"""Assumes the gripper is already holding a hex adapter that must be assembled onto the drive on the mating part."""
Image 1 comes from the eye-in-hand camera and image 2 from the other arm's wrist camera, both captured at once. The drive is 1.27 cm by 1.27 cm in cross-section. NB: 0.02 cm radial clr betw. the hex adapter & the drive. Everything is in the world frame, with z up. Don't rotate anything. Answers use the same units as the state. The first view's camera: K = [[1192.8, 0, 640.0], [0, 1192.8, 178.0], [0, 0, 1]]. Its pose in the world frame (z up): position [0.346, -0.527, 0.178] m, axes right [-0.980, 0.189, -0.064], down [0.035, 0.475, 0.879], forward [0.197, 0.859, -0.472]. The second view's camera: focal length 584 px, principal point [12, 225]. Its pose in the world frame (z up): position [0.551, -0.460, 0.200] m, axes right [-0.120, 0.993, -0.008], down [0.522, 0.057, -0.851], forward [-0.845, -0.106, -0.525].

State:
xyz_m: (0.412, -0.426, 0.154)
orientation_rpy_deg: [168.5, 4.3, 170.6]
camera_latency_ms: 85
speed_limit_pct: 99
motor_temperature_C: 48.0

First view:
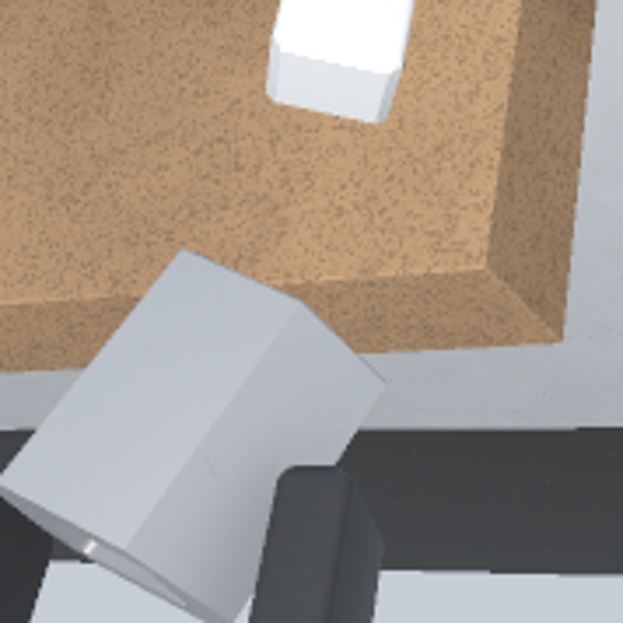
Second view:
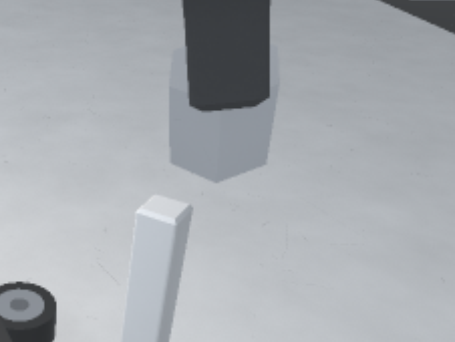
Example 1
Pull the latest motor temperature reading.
48.0 C
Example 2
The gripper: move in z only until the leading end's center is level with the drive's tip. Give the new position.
(0.412, -0.426, 0.132)
